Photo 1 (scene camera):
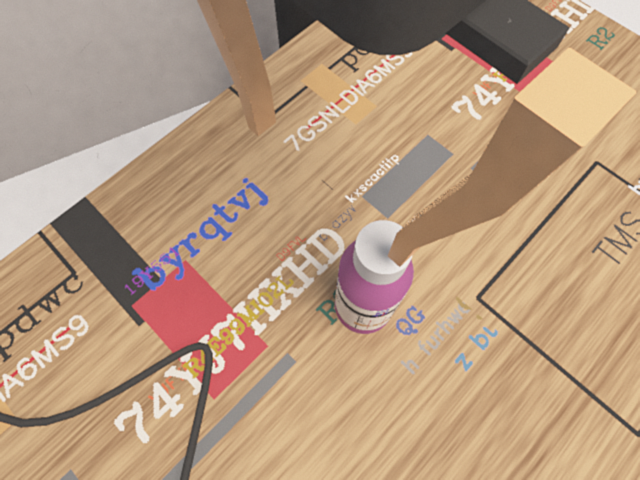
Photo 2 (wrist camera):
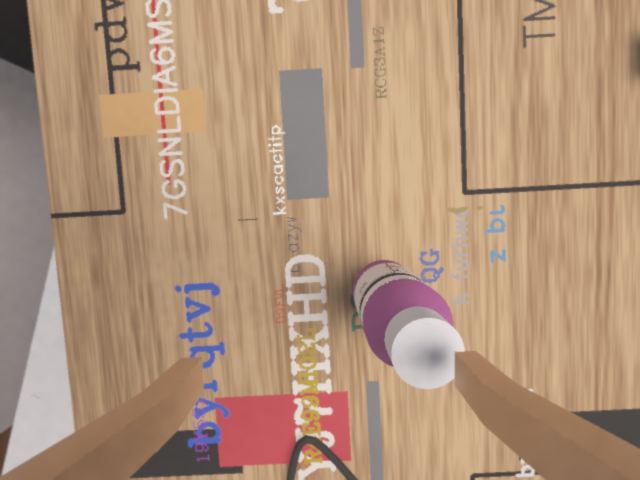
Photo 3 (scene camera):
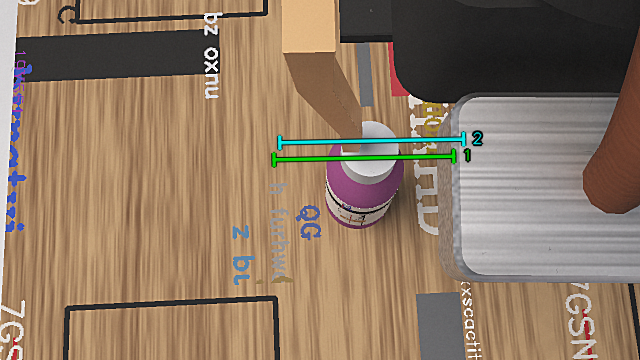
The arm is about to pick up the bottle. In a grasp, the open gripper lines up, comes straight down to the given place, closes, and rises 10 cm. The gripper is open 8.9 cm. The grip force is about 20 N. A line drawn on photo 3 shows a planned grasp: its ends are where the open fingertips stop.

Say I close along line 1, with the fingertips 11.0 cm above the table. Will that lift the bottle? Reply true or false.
true
